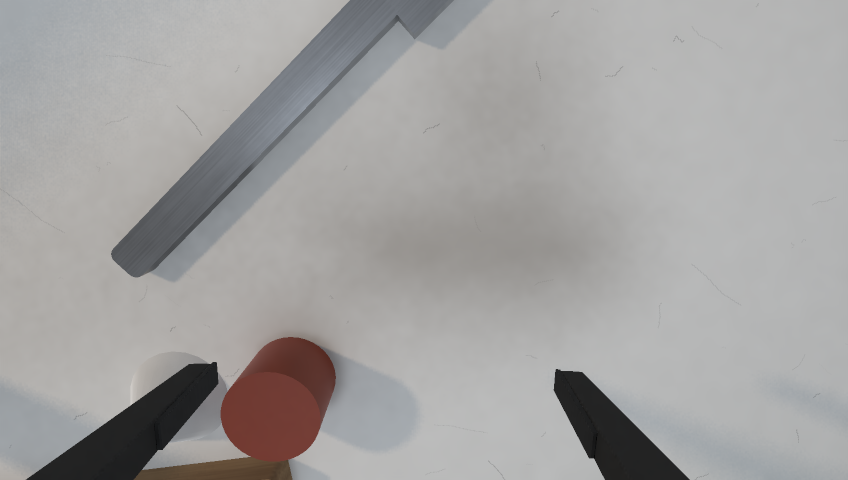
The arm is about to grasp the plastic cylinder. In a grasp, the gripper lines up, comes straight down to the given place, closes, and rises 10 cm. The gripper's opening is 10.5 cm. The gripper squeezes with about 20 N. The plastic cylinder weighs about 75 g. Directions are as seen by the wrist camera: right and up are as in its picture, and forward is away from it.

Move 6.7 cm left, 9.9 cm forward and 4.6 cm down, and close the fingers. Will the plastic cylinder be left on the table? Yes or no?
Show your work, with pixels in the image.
Open fingertips: (172, 407) and (373, 411)
Their height above the table: 3.4 cm
Way in: clear.
The fingers overlap it by 0.8 cm from their tips.
Width at the pads: 4.9 cm
Once gripped, the pads press on it head-on.
Weight: about 75 g
Center of mass: (282, 395), 0.1 cm horizontally from the middle of where it's gripped
The pads can hold that.
Answer: No
